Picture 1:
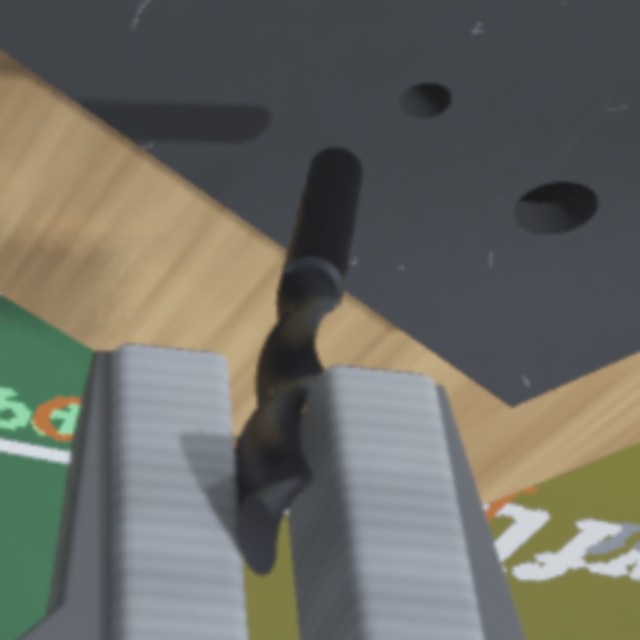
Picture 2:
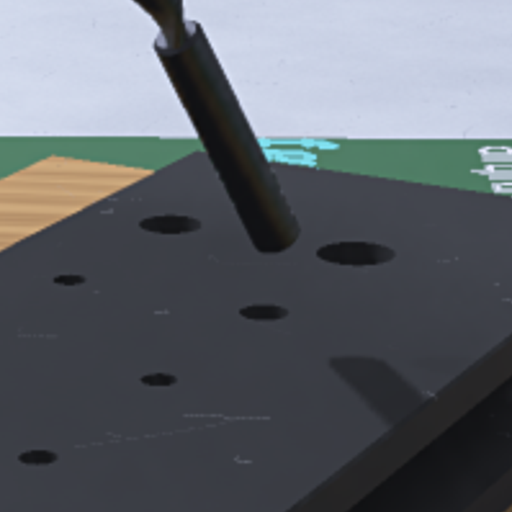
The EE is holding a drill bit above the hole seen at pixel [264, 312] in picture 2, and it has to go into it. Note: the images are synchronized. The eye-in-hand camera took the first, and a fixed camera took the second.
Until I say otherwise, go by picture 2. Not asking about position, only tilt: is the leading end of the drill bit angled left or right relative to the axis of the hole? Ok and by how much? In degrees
right, 22°
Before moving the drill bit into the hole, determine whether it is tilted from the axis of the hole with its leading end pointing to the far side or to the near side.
far side
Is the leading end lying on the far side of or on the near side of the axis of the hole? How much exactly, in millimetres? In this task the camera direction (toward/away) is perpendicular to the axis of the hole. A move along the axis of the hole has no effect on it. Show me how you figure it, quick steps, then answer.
Picture 2: leading end at [278, 239], hole at [264, 312]
Picture 1: leading end at [336, 170], hole at [425, 100]
Let g be the gap along the axis, d the offset away from picture 2's camera, and s the offset to the right in picture 2
s ≈ 1.4 mm
In picture 2 it looks 7.5 mm out along the axis: 0.95 g + 0.32 d = 7.5
In picture 1 it looks -9.6 mm across the axis (right is positive): 0.8 d - 0.6 s = -9.6
Solving: g = 11.6 mm, d = -11.0 mm
So: near side, 11.0 mm
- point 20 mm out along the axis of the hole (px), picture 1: [460, 257]
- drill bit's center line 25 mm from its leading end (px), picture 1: [313, 275]
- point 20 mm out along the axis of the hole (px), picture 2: [266, 131]
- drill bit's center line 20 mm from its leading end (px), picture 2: [205, 93]
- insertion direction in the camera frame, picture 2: [-0.02, 0.94, 0.33]
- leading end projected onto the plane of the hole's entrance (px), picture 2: [277, 346]
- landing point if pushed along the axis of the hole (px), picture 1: [323, 84]
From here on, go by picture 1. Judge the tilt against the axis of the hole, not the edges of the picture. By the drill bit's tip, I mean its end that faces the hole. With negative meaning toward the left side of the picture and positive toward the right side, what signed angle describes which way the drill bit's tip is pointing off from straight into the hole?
+6°
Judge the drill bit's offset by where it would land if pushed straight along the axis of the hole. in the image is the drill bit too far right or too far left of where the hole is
too far left
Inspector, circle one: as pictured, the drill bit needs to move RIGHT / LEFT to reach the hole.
Right
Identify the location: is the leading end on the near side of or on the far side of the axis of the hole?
near side
